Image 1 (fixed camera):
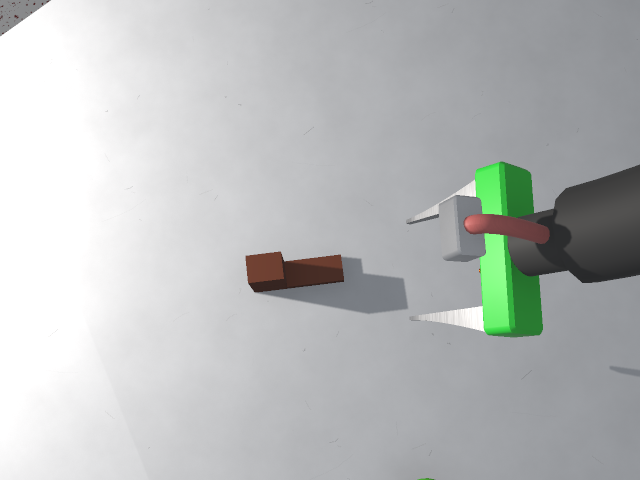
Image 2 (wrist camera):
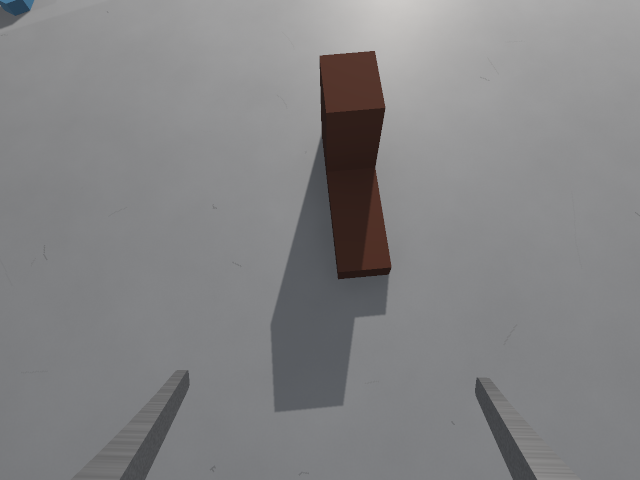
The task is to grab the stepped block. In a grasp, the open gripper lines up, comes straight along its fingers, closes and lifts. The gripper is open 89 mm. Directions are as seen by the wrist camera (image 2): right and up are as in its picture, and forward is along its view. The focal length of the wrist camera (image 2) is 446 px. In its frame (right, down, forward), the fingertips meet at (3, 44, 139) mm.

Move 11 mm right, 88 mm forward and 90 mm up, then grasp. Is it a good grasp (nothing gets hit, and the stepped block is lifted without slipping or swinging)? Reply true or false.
false

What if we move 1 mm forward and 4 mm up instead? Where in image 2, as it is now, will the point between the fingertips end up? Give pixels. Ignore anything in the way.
(330, 366)

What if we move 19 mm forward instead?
(329, 363)

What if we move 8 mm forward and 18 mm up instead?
(330, 318)

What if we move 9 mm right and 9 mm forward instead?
(357, 372)
